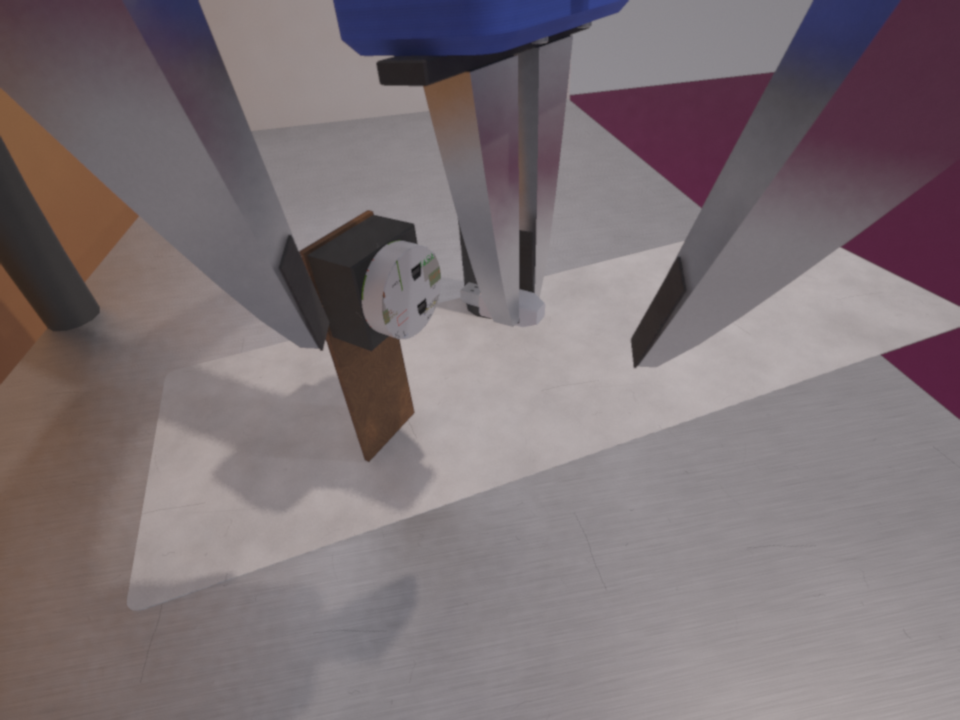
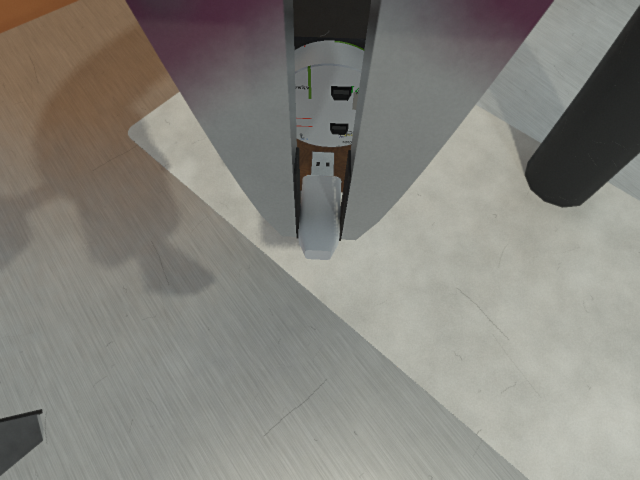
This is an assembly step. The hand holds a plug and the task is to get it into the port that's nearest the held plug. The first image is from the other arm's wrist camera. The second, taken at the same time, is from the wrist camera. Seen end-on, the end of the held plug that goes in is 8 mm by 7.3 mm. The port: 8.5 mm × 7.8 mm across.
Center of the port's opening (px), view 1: (416, 272)
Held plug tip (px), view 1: (464, 292)
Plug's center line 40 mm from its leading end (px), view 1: (540, 313)
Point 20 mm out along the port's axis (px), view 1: (448, 280)
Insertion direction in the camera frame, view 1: [-0.86, -0.29, 0.43]
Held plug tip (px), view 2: (323, 157)
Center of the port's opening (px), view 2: (341, 93)
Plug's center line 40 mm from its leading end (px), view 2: (317, 254)
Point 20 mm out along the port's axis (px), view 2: (339, 131)
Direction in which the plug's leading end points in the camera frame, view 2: [0.05, -0.90, 0.43]
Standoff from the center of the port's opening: 0.0332 m
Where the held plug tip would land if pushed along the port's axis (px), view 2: (326, 92)
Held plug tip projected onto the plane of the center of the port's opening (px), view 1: (409, 277)

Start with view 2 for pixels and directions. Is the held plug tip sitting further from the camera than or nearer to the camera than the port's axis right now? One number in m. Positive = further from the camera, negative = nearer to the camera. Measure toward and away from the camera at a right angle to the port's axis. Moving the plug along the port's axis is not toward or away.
-0.0002

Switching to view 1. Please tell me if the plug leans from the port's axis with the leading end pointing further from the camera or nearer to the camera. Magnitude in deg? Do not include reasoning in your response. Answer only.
0.0 degrees
